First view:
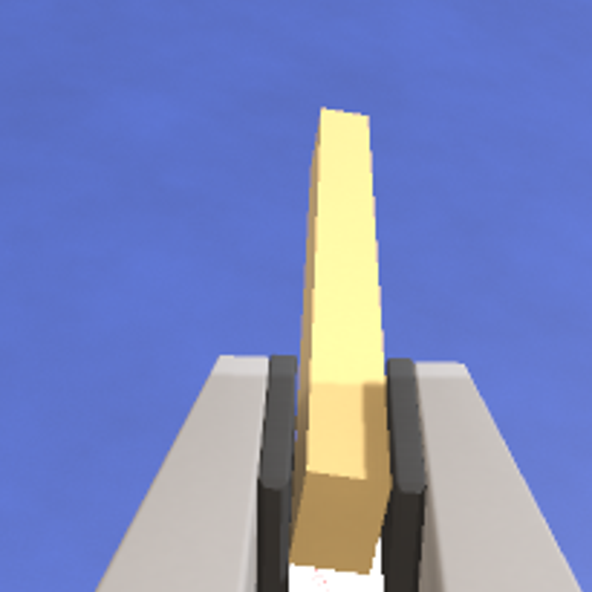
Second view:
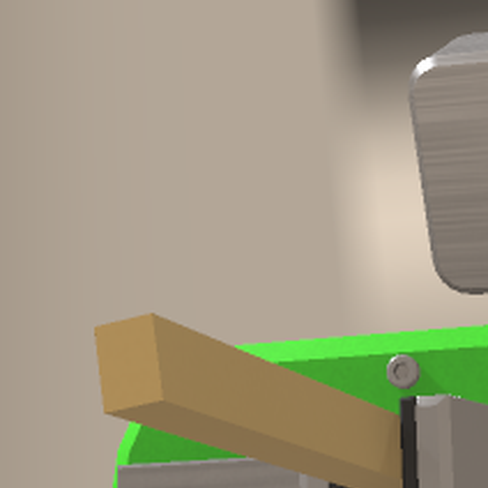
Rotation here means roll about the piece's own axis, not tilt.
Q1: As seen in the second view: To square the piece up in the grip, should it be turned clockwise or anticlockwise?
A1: Clockwise
